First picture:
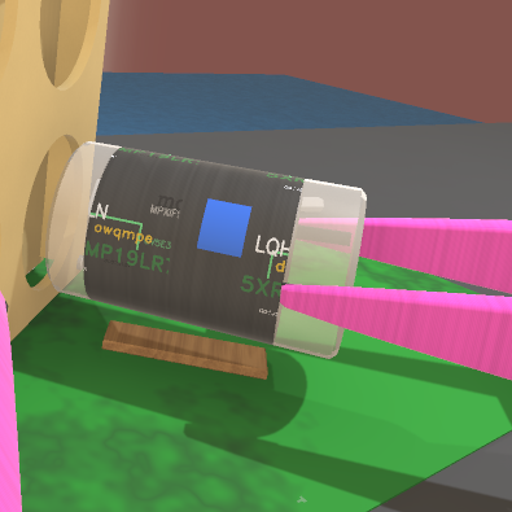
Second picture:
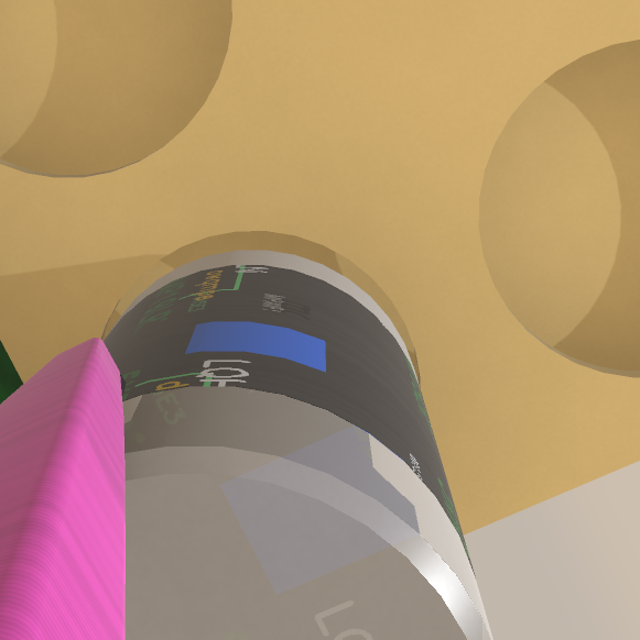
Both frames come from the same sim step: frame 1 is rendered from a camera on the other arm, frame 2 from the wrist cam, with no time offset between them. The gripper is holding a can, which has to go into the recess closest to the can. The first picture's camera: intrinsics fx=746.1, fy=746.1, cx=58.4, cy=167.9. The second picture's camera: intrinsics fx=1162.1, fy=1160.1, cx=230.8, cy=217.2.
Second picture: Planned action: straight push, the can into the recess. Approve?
Yes. It's lined up and straight, so guide it straight in.
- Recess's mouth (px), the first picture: (55, 212)
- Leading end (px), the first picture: (73, 215)
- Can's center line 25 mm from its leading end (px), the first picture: (133, 228)
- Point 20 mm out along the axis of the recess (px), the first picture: (102, 222)
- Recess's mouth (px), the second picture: (255, 392)
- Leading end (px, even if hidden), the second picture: (255, 406)
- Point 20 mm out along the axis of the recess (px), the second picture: (249, 426)
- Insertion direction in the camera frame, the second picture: [0.07, -0.16, 0.98]
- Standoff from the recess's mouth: 7.5 mm
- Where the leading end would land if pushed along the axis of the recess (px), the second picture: (257, 394)
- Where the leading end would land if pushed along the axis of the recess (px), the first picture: (55, 212)
